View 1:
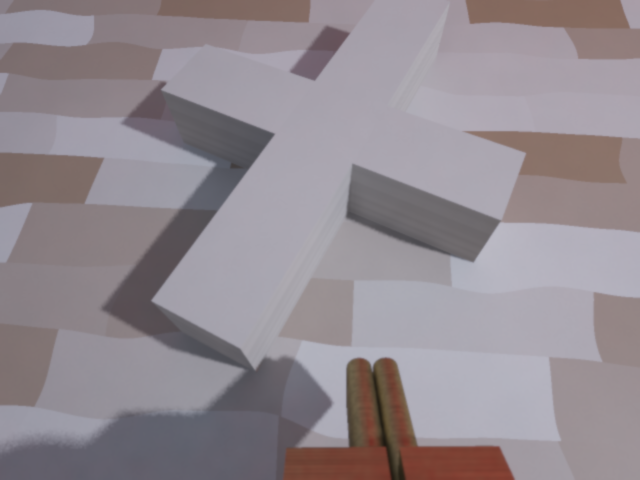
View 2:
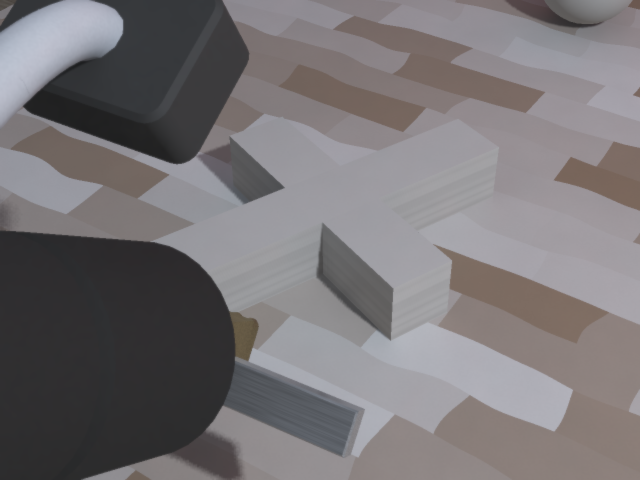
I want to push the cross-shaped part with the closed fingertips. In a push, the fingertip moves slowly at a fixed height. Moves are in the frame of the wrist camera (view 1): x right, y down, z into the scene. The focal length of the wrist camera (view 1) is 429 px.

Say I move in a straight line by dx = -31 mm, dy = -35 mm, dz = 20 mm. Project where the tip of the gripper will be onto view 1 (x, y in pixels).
[251, 236]

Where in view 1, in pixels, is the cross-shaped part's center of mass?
[332, 147]

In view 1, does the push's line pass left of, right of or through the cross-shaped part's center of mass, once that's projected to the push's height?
Left of it

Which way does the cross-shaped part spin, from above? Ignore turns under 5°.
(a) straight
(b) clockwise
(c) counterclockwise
b

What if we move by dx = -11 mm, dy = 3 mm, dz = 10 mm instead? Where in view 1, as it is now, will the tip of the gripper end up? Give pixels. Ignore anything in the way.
[323, 385]

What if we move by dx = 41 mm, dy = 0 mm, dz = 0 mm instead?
[547, 385]

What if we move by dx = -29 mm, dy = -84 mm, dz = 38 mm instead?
[265, 84]
